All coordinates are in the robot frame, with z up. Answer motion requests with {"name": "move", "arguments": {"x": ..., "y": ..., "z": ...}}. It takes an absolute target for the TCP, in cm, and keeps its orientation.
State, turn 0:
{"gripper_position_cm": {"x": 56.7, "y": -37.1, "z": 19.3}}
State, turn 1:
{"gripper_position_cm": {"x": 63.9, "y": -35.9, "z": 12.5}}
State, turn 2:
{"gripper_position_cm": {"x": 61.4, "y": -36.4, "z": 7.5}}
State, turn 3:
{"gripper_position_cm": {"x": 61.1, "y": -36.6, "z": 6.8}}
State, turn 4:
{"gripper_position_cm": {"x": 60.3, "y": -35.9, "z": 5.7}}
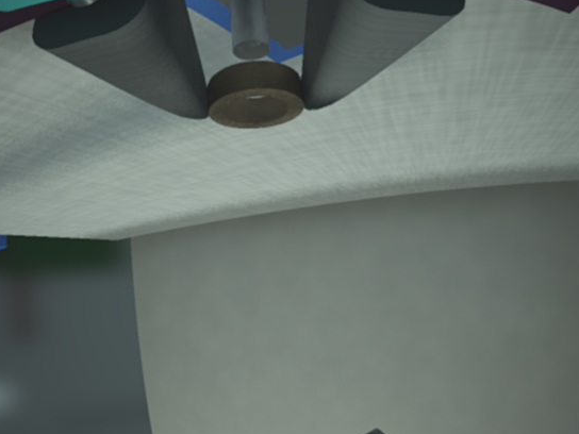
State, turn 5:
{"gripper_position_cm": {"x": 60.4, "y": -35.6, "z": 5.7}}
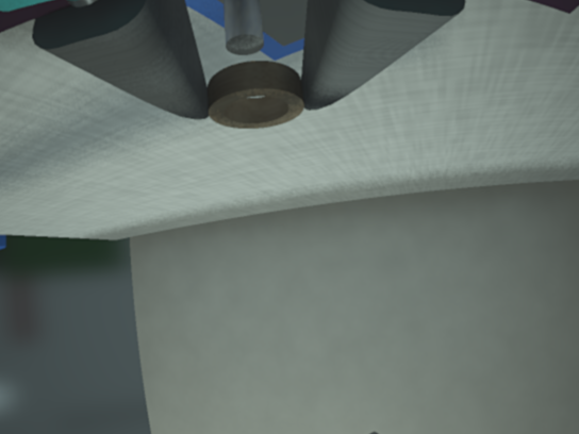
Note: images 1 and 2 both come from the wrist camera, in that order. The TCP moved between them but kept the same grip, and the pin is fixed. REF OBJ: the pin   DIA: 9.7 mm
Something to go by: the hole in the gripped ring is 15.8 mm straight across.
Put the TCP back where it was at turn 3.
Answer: {"name": "move", "arguments": {"x": 61.1, "y": -36.6, "z": 6.8}}
